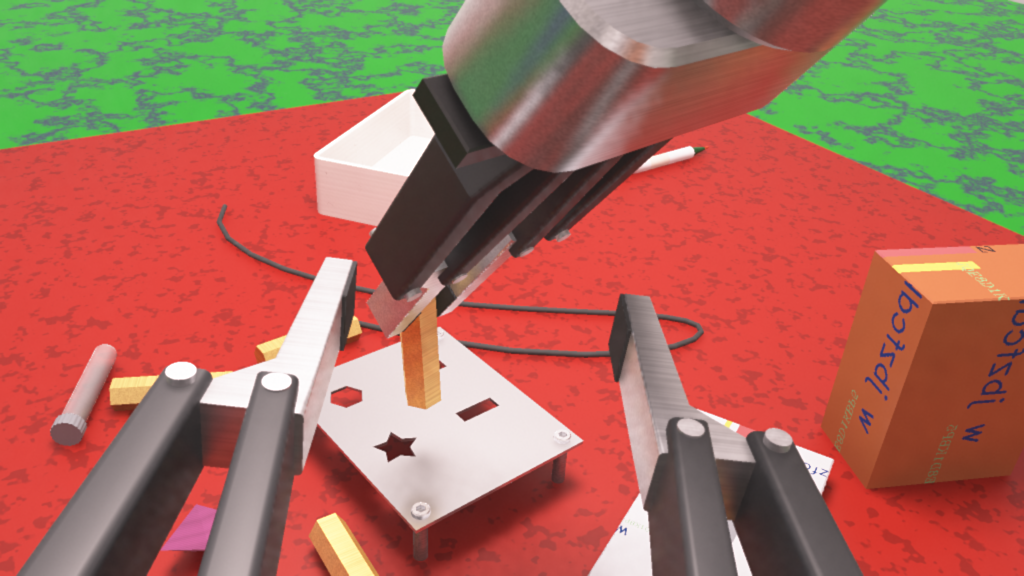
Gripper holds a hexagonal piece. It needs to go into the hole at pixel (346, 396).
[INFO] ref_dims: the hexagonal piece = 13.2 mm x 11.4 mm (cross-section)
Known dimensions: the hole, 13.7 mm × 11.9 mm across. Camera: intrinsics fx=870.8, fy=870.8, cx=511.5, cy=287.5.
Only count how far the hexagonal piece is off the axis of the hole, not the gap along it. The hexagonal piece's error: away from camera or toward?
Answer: Toward the camera.
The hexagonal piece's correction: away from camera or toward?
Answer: Away from the camera.
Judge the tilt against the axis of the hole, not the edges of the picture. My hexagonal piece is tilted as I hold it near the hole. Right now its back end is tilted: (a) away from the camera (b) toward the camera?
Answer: b
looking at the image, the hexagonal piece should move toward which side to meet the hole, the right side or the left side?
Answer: the left side
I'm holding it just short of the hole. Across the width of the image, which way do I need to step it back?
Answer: To the left.
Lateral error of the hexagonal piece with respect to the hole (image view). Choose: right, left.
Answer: Right
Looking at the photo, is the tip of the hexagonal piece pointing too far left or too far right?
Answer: It's pointing too far right.
